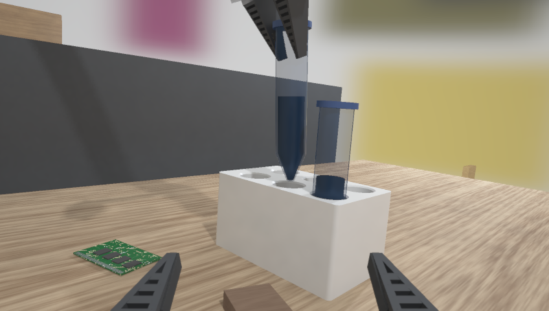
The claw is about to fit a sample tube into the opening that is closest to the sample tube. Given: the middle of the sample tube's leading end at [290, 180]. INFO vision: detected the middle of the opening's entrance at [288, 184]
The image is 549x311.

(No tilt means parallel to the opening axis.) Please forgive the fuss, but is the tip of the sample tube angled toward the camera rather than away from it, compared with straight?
No

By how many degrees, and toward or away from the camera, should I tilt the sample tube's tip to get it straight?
3 degrees, toward the camera.

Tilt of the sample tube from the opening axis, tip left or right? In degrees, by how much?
Right, 4°

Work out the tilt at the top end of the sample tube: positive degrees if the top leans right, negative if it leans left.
-4°

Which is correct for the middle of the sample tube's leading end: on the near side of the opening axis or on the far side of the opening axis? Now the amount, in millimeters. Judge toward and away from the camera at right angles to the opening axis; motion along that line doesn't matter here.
Hard to tell from this view: probably between 5.0 mm to the near side and 14.0 mm to the far side. I'd look again from closer, or from another side.
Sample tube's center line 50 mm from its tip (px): [290, 127]
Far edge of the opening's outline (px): [288, 181]
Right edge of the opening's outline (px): [304, 185]
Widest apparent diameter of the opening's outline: 32 px
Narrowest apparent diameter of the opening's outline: 7 px
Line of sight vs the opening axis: 78°
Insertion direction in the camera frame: [-0.07, 0.99, 0.13]
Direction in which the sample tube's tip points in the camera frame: [0.00, 0.98, 0.19]
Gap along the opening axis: 3.3 mm
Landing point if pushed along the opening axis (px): [290, 183]
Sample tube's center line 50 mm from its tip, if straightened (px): [294, 127]
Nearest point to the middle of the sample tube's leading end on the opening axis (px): [288, 180]
